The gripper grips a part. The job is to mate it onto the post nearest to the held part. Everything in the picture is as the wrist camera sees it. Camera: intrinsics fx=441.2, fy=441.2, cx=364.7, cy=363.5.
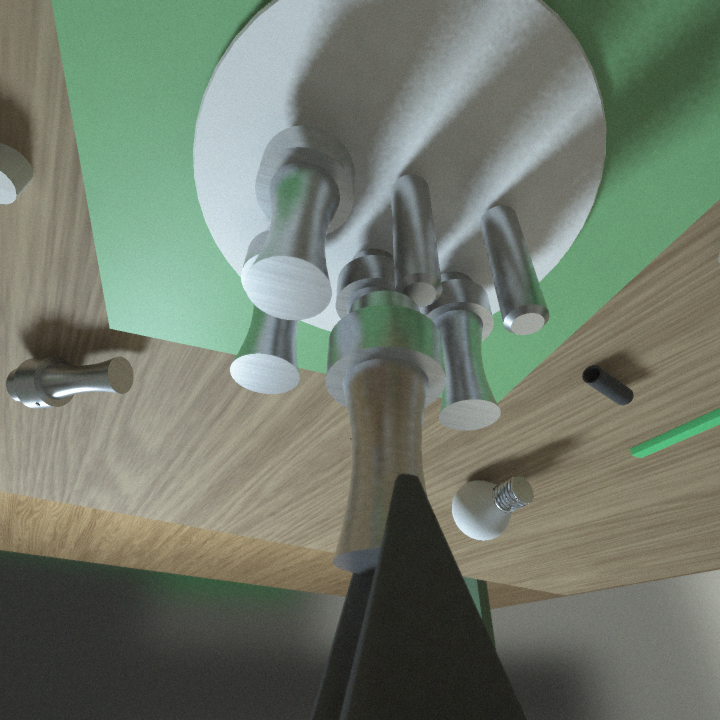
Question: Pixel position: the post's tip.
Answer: x=419, y=295
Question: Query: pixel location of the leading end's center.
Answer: x=384, y=316
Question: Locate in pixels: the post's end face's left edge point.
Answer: x=401, y=296
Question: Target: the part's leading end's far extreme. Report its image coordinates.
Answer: x=386, y=339
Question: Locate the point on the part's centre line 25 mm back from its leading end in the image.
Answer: x=385, y=382
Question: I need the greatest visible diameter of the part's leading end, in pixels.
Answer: 71 px
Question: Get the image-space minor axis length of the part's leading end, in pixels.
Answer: 49 px
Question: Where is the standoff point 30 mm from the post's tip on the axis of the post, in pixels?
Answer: x=425, y=373
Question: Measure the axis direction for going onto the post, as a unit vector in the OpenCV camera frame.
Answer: [0.01, -0.79, 0.61]
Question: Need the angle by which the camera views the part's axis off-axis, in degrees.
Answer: 46°
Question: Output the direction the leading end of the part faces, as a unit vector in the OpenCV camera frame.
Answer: [0.01, -0.79, 0.61]
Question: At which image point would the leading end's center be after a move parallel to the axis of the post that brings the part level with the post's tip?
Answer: x=384, y=302
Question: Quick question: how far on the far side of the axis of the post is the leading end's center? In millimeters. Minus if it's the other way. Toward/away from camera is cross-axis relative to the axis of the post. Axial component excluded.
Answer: 2
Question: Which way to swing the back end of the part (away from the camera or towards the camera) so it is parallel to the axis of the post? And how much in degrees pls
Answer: 0°
